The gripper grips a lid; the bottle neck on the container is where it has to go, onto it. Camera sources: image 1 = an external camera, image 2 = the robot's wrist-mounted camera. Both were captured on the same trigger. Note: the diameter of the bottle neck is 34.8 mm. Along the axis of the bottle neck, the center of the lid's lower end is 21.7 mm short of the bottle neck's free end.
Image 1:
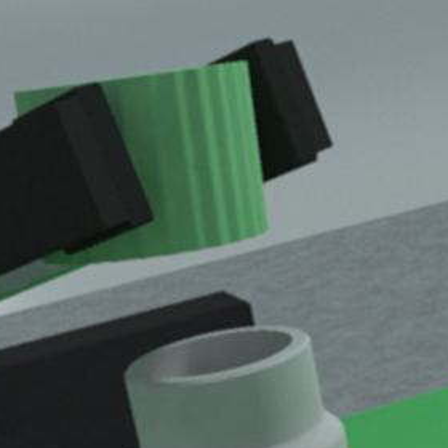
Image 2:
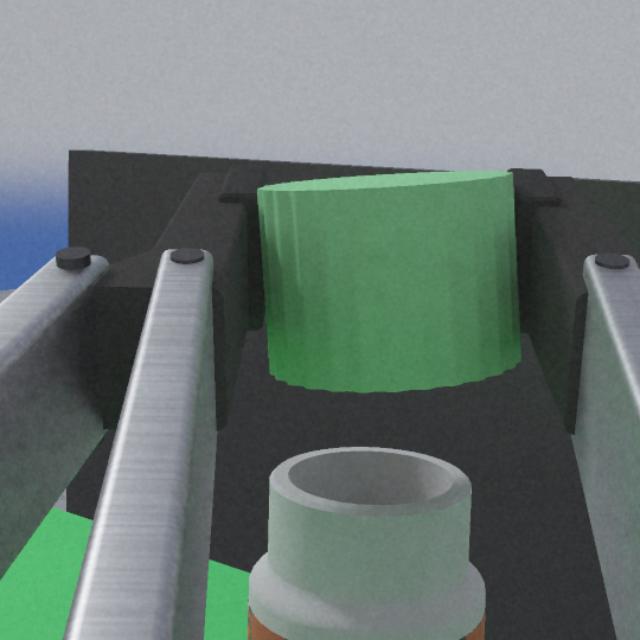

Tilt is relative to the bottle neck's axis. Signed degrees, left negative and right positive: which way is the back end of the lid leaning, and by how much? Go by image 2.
-5.3°
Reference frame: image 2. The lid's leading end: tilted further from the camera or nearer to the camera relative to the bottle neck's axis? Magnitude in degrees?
nearer, 0.1 degrees
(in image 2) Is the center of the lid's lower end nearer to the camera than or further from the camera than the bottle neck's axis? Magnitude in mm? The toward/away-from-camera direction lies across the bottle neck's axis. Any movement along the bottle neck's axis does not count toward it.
nearer, 6.2 mm
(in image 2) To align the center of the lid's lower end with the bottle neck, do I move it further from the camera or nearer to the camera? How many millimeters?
further, 6.2 mm
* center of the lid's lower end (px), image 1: (155, 244)
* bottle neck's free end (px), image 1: (216, 353)
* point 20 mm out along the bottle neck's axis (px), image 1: (194, 247)
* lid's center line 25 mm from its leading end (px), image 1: (134, 104)
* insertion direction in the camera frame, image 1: [0.19, 0.94, 0.29]
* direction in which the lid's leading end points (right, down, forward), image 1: [0.13, 0.97, 0.23]
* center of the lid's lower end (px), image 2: (394, 361)
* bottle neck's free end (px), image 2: (370, 475)
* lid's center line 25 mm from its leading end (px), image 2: (386, 210)
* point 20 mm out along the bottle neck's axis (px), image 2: (374, 362)
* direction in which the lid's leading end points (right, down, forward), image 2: [0.06, 0.99, 0.09]
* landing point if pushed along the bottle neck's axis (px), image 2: (390, 488)
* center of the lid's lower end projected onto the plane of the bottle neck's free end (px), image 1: (179, 358)
